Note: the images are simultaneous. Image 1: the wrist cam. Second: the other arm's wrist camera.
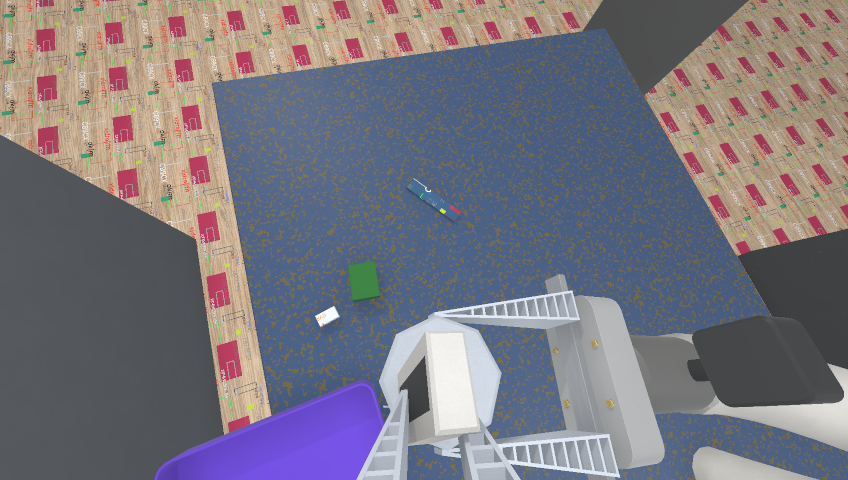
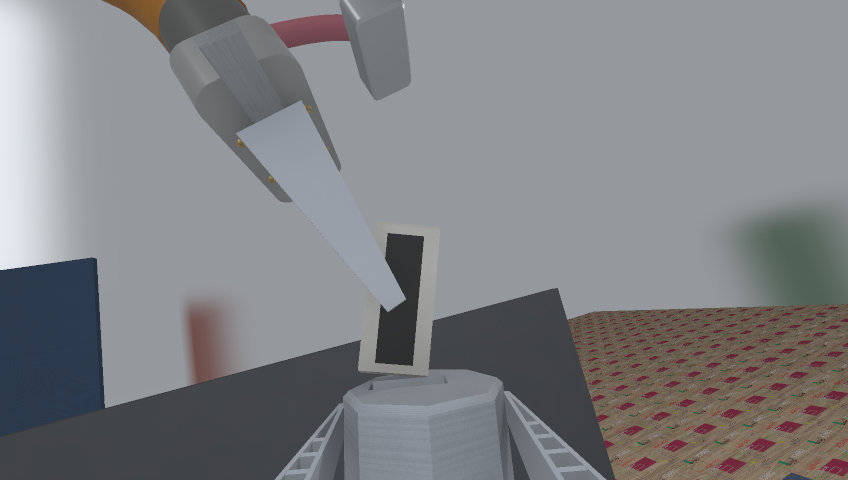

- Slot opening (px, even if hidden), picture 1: (433, 391)
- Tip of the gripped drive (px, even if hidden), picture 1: (412, 407)
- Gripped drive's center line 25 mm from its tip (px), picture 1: (423, 399)
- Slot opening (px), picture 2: (408, 382)
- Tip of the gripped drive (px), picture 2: (393, 370)
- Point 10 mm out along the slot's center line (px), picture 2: (407, 357)
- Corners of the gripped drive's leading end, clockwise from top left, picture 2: (364, 364), (423, 369), (424, 377), (360, 372)
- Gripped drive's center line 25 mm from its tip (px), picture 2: (398, 315)
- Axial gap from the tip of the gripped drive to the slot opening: 3.1 mm
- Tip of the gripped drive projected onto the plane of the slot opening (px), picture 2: (394, 378)
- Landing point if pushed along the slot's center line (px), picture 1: (412, 407)
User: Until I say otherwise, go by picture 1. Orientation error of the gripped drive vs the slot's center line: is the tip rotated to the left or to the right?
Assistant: Left
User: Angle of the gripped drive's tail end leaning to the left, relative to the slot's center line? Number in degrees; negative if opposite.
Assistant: -6.9
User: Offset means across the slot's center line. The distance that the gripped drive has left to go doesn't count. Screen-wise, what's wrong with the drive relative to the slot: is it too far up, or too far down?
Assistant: It's too far down on the screen.
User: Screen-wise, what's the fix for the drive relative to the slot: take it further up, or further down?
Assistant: Take it further up on the screen.
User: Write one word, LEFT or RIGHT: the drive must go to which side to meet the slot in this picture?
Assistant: RIGHT
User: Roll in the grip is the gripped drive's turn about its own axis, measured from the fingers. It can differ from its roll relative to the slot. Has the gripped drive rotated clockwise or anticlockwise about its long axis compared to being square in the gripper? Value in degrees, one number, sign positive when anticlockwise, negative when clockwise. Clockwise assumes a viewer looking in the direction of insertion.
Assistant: +2.1
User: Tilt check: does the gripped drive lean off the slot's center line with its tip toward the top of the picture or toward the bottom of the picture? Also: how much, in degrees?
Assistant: 9.4 degrees down
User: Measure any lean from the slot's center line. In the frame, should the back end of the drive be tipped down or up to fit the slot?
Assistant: down
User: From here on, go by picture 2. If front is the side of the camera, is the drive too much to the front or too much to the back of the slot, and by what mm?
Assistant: Too much to the back, 11.4 mm.
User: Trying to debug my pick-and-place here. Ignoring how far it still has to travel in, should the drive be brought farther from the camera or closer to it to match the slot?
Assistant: Closer
